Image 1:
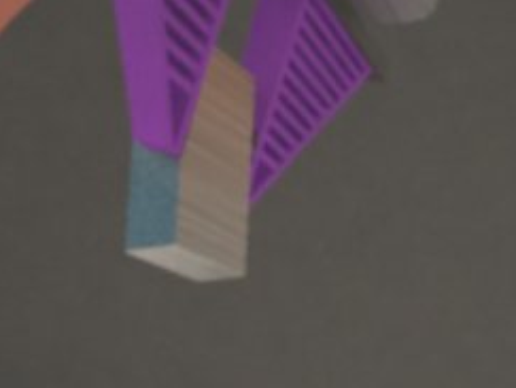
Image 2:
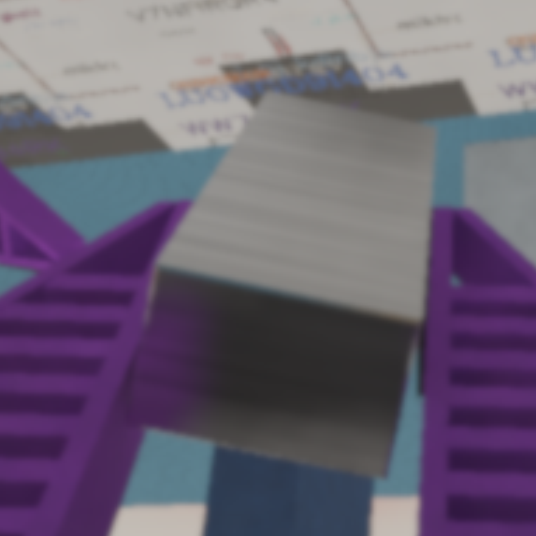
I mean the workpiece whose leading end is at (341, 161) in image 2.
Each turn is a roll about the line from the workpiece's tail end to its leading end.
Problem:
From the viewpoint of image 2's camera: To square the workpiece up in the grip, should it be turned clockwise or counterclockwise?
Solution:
Counterclockwise

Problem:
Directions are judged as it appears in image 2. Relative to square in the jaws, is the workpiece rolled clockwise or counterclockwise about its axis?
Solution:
Clockwise

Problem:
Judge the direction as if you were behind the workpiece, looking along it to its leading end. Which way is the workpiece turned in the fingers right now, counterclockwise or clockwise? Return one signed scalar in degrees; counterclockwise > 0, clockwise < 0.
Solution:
-10.9
